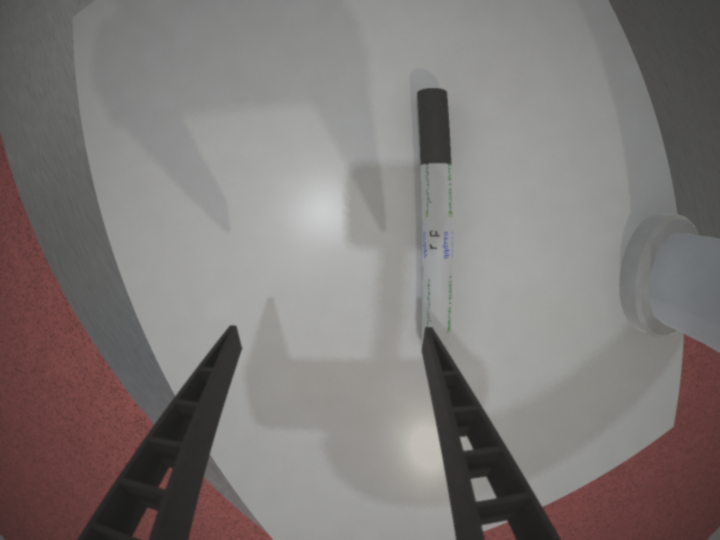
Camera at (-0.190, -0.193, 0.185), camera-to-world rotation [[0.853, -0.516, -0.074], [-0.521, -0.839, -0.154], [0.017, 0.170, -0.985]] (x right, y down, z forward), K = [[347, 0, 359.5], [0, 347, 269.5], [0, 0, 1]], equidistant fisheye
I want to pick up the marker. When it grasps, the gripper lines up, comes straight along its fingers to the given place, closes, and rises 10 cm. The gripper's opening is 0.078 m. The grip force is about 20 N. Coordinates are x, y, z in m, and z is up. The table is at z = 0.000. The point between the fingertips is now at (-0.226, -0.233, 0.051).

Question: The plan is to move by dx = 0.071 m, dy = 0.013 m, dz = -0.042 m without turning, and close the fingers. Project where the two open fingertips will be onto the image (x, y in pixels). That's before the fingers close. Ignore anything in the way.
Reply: (362, 218) and (505, 222)

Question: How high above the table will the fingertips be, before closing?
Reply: 0.008 m

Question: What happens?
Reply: It's held firmly, and lifts cleanly.

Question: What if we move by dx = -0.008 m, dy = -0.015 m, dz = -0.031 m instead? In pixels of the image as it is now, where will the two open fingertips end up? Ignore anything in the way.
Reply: (262, 347) and (412, 348)

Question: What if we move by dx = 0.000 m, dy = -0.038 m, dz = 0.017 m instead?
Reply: (283, 427) and (471, 423)

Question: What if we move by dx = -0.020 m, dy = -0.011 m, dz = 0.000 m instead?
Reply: (221, 377) and (395, 382)

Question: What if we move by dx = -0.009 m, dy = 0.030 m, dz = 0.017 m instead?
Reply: (167, 297) and (370, 301)

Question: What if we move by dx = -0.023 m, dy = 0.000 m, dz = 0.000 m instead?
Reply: (202, 360) and (375, 366)

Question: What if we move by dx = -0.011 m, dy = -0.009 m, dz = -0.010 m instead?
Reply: (240, 355) and (408, 358)

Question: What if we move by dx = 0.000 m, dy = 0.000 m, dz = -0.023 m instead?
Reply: (253, 320) and (414, 321)

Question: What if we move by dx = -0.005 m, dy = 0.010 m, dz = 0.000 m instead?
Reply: (218, 324) and (401, 326)
